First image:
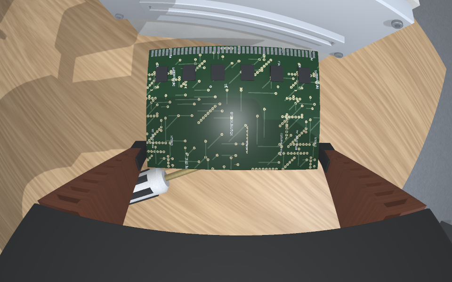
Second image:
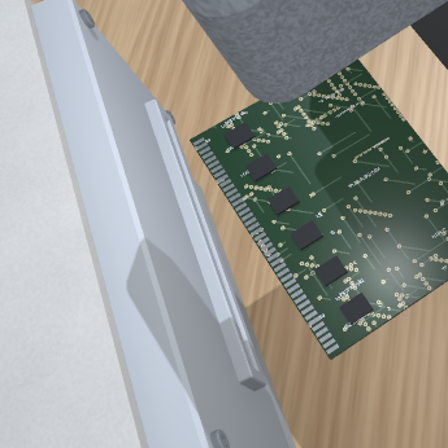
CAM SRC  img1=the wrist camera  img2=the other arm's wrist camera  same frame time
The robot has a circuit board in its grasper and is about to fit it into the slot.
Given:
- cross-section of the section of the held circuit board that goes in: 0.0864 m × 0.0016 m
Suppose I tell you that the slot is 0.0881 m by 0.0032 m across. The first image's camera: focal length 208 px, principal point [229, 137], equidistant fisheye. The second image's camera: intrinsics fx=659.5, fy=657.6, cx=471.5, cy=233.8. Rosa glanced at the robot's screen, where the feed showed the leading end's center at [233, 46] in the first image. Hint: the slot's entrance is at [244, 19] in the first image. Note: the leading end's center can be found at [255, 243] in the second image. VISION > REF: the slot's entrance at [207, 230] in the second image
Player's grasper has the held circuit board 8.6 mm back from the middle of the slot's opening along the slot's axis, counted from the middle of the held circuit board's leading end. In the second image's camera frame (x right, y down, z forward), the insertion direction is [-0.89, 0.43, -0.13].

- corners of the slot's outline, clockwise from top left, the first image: [149, 6], [333, 42], [330, 45], [151, 10]
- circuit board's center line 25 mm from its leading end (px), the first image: [233, 95]
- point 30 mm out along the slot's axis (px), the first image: [233, 82]
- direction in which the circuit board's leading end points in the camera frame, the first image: [0.01, -1.00, -0.08]
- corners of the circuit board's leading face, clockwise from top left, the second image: [192, 144], [194, 146], [327, 354], [325, 353]
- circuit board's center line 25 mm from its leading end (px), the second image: [327, 199]
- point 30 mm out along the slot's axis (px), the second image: [305, 186]
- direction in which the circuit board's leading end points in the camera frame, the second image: [-0.81, 0.54, -0.22]
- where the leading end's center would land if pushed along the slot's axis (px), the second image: [228, 255]
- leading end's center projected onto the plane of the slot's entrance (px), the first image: [236, 31]

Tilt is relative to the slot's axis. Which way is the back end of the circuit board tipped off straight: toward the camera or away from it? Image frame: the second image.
The back end is tipped away from the camera.

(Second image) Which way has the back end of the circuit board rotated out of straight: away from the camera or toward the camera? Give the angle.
Away from the camera, 6°

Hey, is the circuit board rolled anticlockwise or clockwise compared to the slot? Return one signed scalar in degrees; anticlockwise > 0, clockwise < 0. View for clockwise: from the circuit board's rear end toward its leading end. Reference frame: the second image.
5

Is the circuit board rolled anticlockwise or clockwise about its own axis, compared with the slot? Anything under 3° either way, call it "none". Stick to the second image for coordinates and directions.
anticlockwise

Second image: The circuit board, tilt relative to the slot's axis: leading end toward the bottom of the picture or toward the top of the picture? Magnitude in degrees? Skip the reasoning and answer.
7° down

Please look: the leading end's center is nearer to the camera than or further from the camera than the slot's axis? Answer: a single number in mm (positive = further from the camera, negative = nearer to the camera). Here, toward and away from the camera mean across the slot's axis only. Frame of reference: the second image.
10.6

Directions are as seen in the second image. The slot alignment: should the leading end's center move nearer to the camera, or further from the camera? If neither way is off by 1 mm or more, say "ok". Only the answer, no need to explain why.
nearer
